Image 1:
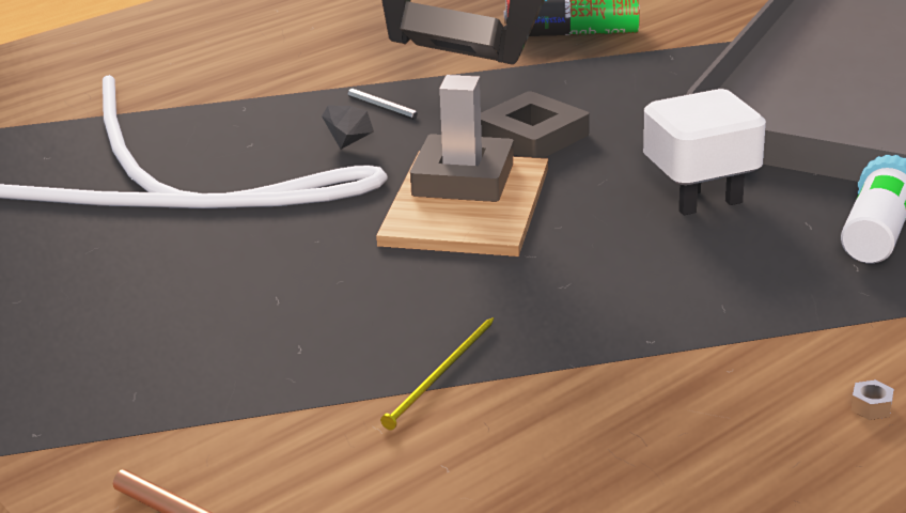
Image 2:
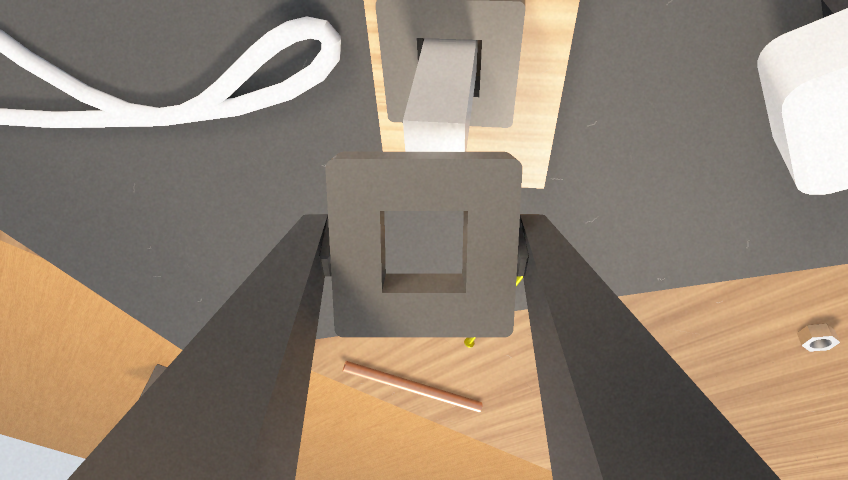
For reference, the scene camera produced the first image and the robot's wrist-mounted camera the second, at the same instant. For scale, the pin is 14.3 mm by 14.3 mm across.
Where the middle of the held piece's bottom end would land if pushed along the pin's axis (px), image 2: (434, 176)
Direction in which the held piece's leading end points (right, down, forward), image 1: [-0.21, 0.98, -0.01]
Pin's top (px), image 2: (434, 146)

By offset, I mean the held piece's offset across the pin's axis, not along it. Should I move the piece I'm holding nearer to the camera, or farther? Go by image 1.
I should move it farther.

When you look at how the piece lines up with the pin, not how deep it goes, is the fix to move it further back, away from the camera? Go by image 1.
Yes
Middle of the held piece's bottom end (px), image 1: (453, 46)

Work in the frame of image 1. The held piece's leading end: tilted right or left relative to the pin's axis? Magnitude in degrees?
14.3° left

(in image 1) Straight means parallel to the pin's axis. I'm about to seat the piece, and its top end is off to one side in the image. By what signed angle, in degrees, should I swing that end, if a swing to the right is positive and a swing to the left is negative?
-14.3°

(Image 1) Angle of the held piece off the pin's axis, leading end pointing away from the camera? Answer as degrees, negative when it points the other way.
-30.5

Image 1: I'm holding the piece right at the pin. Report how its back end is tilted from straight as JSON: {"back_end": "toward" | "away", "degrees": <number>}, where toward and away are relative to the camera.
{"back_end": "away", "degrees": 30.5}

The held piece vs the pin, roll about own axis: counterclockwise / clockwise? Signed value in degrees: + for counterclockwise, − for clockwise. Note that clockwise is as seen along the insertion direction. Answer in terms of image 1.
0.0
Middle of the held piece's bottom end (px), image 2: (424, 237)
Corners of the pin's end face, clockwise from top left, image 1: (446, 74), (479, 76), (473, 90), (439, 88)

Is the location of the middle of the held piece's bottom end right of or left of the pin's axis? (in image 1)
Left
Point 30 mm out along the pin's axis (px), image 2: (416, 242)
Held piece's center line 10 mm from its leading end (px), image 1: (458, 22)
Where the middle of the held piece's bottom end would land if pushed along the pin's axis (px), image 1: (454, 91)
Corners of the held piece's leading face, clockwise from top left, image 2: (334, 151), (513, 151), (505, 314), (342, 314)
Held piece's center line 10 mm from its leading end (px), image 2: (424, 250)
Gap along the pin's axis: 20.4 mm
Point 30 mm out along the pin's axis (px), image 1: (457, 15)
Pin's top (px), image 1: (459, 82)
